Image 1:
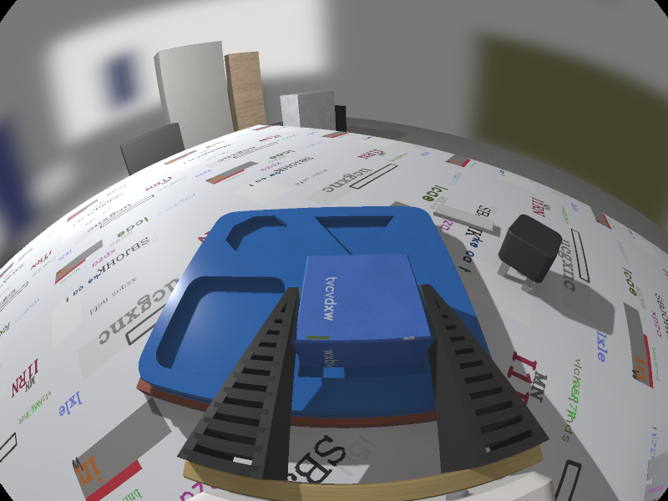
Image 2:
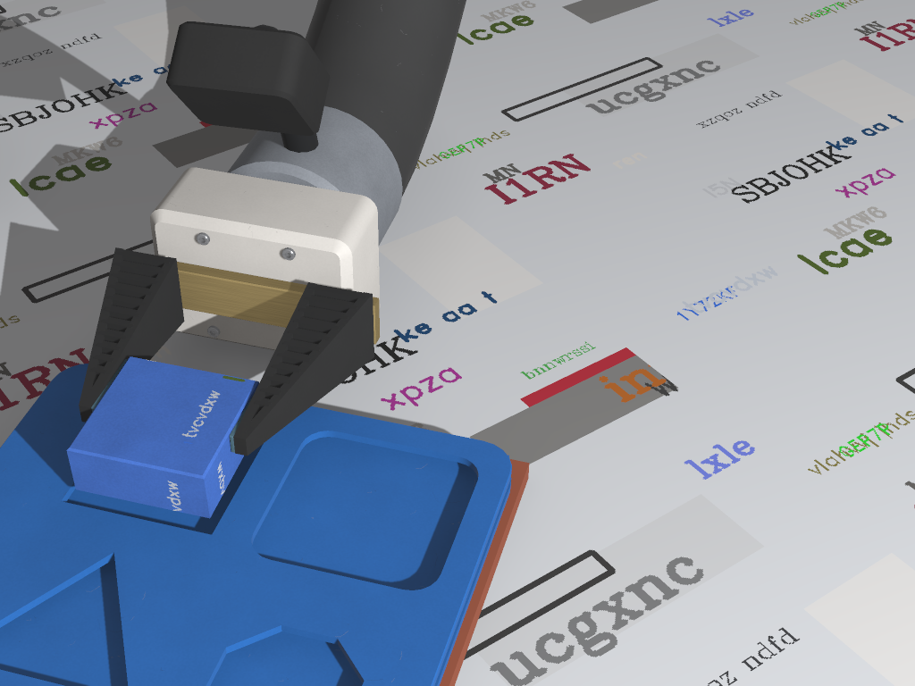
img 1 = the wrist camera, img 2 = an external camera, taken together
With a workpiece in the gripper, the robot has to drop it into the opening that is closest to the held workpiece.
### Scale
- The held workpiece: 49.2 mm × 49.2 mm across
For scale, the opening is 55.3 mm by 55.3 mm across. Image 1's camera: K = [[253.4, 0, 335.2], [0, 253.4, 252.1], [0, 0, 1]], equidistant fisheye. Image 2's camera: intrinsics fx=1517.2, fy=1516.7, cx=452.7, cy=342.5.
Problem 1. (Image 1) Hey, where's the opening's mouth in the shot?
(361, 324)

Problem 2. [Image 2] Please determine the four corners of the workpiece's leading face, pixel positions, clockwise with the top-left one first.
(138, 398), (260, 422), (209, 517), (79, 490)

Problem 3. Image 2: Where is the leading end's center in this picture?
(172, 455)

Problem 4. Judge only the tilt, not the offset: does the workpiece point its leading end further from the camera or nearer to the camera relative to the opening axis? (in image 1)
Nearer

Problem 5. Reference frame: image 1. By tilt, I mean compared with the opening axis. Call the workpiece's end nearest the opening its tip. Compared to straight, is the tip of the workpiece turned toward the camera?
Yes

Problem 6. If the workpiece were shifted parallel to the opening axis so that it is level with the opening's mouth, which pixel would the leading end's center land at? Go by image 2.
(173, 463)

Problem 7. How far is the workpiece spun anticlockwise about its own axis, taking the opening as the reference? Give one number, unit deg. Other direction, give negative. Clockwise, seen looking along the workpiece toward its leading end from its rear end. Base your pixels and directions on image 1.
0

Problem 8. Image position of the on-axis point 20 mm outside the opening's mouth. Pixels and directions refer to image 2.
(163, 421)

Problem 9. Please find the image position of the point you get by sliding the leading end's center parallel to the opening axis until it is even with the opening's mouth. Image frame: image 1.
(359, 325)

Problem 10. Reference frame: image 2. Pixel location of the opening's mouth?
(169, 463)

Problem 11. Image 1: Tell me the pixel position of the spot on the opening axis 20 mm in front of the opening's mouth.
(363, 297)

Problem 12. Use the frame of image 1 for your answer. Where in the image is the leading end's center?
(359, 320)

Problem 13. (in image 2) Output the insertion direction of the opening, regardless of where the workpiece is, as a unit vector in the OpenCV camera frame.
[-0.01, 0.78, 0.63]

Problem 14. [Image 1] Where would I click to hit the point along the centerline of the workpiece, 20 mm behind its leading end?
(361, 291)

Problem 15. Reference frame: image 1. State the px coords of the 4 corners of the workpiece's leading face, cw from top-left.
(312, 285), (401, 283), (418, 362), (303, 365)

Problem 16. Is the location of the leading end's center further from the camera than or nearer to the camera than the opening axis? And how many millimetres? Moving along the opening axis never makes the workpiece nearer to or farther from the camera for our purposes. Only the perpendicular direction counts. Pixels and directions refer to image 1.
Nearer, 0.7 mm

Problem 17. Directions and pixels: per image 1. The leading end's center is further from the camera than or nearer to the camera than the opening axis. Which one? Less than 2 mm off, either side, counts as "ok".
ok

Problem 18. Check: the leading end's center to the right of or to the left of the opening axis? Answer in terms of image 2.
Right
